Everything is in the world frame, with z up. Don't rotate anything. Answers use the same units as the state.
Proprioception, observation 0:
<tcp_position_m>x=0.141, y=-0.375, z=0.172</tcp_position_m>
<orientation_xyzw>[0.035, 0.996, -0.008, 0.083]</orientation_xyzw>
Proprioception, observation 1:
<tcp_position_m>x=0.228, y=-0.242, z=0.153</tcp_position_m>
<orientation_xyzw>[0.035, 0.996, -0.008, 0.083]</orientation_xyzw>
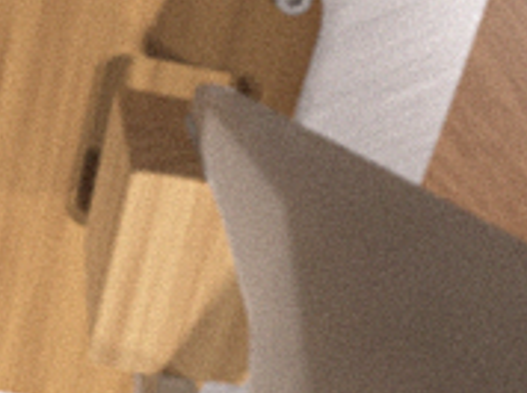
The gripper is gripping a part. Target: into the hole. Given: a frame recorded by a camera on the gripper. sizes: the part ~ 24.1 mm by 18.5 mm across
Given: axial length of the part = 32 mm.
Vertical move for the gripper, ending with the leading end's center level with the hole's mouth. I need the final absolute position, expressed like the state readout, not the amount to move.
x=0.228, y=-0.242, z=0.144
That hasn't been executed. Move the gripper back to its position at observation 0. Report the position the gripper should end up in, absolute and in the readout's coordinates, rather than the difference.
x=0.141, y=-0.375, z=0.172
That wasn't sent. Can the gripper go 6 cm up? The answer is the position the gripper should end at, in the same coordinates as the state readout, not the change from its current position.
x=0.228, y=-0.242, z=0.213
